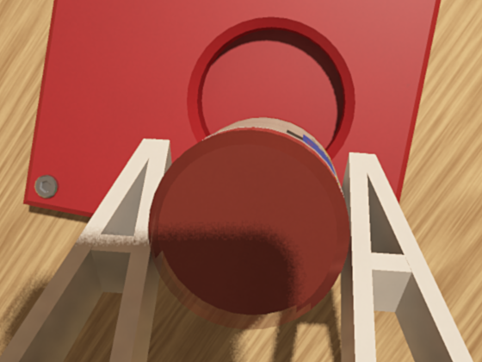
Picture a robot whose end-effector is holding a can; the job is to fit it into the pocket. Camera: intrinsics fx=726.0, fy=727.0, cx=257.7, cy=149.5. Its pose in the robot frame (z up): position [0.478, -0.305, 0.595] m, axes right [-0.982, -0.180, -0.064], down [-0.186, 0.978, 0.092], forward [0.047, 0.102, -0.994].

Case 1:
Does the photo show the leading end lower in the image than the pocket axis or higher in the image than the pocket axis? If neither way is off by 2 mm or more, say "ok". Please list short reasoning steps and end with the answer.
Leading end at (264, 188), pocket at (270, 102)
Gap along the axis ≈ 5.2 mm
Pushed straight in, it lands at (265, 185)
Its miss has a component of 83.0 px down in the image
Scale that way ≈ 4.58 px/mm
Offset = 83.0 / 4.58 = 18.1 mm
So: lower
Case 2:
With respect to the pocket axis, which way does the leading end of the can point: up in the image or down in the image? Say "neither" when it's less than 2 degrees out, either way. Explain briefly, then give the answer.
Leading end at (264, 188)
30 mm back along its center line: (254, 214)
If it were straight, that would be at (254, 214)
The difference has a component of 0.0 px up in the image
At about 5.78 px/mm, that's 0.0 / 5.78 = 0.0 mm
Its back end leans asin(0.0 / 30) = 0° that way
So: neither
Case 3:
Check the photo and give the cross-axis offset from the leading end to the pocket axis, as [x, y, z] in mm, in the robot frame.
[2.3, -18.0, 0.0]
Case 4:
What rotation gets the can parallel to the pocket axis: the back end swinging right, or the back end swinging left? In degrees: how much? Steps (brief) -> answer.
Leading end at (264, 188)
30 mm back along its center line: (254, 214)
If it were straight, that would be at (254, 214)
The difference has a component of 0.0 px left
At about 5.83 px/mm, that's 0.0 / 5.83 = 0.0 mm
Its back end leans asin(0.0 / 30) = 0° that way
So: 0 degrees
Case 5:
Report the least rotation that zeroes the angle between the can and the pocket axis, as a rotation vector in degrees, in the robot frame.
[0, 0, 0]
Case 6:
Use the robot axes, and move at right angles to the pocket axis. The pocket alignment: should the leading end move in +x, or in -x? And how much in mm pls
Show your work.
Move right ≈ 1.0 mm, along [-0.98, -0.18, 0.00]
Move down in the image ≈ -18.1 mm, along [-0.18, 0.98, 0.00]
x: 1.0 × -0.98 + -18.1 × -0.18 = 2.3 mm
So: +x, 2.3 mm
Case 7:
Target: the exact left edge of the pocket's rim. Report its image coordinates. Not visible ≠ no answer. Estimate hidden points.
(195, 102)
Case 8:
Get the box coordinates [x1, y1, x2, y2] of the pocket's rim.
[196, 26, 345, 176]
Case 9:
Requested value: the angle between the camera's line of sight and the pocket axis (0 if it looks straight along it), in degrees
3 degrees
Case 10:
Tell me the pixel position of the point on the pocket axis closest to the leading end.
(269, 103)
